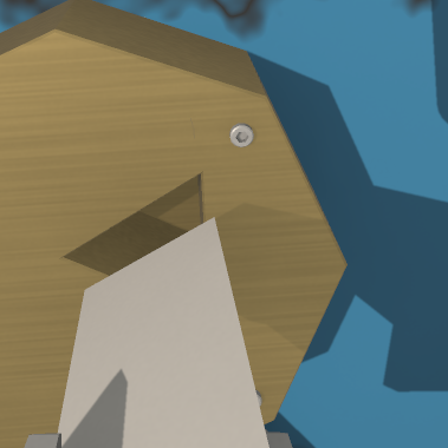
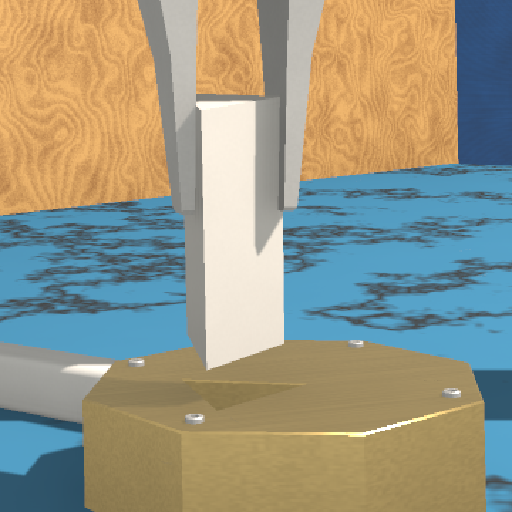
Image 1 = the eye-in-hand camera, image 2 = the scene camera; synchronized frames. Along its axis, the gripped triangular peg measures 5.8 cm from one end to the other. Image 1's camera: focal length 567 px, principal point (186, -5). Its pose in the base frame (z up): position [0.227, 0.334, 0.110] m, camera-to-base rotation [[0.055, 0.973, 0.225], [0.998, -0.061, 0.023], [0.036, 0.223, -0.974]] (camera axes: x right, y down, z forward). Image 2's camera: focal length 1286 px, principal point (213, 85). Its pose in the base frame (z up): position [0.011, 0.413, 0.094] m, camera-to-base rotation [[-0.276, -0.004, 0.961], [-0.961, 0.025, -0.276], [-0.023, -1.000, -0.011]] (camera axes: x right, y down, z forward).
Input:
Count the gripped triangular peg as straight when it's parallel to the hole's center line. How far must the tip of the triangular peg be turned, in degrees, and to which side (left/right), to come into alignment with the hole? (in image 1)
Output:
1.6 degrees, right

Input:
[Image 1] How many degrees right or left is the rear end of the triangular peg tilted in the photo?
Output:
1.6° right.

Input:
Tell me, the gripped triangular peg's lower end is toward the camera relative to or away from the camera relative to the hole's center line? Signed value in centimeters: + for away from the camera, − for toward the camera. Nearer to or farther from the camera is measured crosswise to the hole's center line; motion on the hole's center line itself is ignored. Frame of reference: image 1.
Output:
-0.08

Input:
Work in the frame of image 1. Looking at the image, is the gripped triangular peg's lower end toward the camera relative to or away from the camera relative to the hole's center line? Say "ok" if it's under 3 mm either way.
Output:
ok

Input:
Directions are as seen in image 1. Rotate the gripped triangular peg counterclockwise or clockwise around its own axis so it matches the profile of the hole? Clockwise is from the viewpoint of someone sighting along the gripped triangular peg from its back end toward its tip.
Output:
counterclockwise

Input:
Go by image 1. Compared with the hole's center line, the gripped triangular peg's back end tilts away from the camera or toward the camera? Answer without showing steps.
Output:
toward

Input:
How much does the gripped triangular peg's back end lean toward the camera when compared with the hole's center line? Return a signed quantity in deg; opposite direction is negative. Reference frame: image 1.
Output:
8.0
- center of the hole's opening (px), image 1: (157, 251)
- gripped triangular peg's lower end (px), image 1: (170, 288)
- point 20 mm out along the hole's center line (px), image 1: (155, 342)
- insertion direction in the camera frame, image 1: [-0.04, -0.22, 0.97]
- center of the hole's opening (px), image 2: (235, 390)
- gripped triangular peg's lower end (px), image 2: (226, 348)
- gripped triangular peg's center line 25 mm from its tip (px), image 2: (224, 243)
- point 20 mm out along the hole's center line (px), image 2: (233, 304)
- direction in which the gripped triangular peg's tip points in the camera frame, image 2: [0.02, 0.99, 0.15]
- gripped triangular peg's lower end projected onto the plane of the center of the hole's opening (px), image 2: (227, 392)
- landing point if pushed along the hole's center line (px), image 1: (170, 247)
